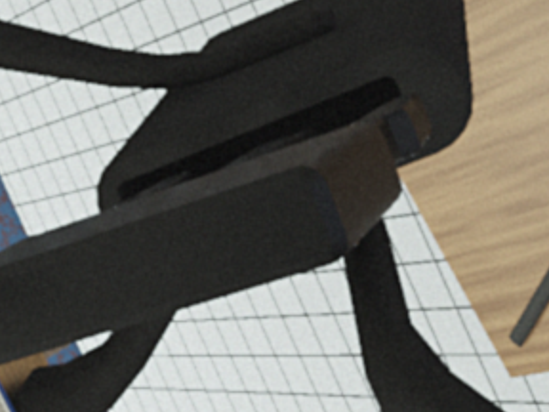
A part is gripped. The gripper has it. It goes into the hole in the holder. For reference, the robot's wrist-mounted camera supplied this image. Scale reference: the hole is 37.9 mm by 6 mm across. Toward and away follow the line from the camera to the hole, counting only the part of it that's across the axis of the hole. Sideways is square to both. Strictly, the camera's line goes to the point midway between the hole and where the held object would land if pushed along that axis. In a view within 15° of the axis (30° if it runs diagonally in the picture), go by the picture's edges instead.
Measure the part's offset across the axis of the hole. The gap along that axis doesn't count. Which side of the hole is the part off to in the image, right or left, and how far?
Right, 4.0 mm
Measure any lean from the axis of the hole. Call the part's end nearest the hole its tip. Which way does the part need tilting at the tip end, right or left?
Left
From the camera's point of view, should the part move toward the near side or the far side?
Toward the far side.
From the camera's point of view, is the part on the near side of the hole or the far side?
The near side.
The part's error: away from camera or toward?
Toward the camera.
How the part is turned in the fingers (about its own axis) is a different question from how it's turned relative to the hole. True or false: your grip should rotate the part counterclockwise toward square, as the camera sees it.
False
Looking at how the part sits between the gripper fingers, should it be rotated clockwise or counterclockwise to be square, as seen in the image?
Clockwise
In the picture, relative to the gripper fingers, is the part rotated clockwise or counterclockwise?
It's rotated counterclockwise.
